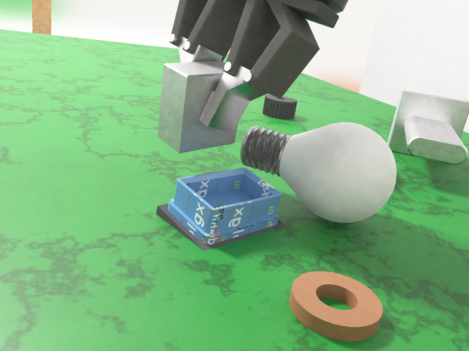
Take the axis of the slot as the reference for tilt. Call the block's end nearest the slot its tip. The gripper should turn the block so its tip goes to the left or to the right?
So the tip goes to the left.
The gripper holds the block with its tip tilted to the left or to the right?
The tip is tilted to the right.
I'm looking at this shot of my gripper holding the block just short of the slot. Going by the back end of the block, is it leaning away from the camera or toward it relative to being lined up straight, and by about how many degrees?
Toward the camera, 2°
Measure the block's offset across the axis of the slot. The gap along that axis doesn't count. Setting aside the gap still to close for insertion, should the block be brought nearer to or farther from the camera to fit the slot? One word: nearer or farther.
nearer
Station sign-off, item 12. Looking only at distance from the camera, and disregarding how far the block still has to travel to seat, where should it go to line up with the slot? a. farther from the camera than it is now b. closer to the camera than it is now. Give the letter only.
b
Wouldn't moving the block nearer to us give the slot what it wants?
Yes
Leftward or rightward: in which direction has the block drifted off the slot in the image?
Leftward
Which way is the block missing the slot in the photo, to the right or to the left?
It's missing it to the left.
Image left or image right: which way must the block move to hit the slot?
Image right
